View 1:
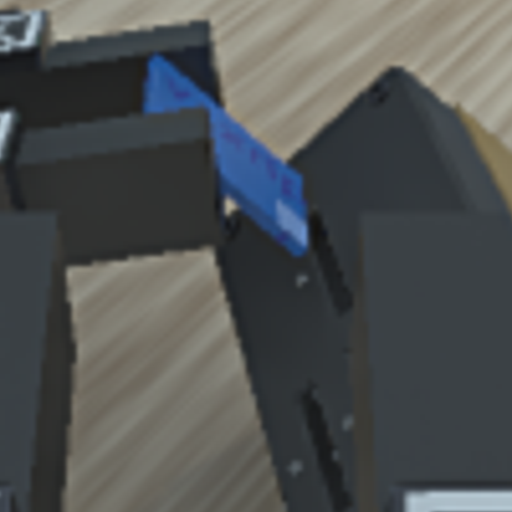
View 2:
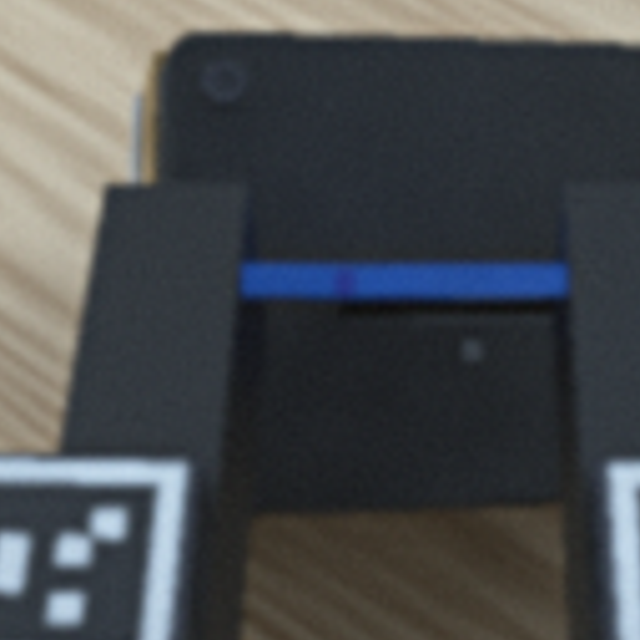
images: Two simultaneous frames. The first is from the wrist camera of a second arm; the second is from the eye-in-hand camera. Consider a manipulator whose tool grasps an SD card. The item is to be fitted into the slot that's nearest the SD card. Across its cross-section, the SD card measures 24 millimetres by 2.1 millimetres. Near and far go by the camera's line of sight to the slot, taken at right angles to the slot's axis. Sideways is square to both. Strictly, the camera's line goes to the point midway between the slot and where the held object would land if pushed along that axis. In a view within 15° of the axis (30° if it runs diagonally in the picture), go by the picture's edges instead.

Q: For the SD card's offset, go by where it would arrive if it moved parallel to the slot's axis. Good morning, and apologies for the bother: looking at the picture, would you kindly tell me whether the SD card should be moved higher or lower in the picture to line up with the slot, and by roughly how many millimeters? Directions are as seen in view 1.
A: Lower, by 3 mm
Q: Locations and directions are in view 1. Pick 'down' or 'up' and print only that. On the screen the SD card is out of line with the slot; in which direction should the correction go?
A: down
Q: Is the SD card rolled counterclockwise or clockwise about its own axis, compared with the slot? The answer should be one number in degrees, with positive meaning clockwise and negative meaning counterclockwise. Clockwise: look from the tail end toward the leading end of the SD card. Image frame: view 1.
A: 1
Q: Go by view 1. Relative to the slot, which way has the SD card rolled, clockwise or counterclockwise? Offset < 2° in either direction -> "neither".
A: neither
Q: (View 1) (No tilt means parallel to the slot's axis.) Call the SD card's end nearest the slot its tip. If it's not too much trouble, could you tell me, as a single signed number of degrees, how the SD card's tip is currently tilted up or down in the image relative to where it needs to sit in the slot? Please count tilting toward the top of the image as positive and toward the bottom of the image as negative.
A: -4°
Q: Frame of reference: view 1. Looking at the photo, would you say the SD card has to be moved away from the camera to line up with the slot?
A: No
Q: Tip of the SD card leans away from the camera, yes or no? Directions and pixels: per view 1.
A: No
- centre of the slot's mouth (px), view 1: (324, 261)
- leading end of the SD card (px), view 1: (300, 216)
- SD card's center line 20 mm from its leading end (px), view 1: (207, 137)
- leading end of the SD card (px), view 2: (413, 287)
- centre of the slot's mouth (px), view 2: (470, 300)
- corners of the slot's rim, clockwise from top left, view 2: (343, 285), (592, 283), (593, 313), (344, 316)
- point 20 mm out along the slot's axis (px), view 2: (528, 295)
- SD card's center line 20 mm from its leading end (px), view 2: (408, 284)
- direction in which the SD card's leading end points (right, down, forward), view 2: [0.00, 0.05, 1.00]
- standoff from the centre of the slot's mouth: 0.5 cm
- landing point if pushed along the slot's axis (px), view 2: (403, 288)
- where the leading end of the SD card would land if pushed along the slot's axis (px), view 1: (320, 231)
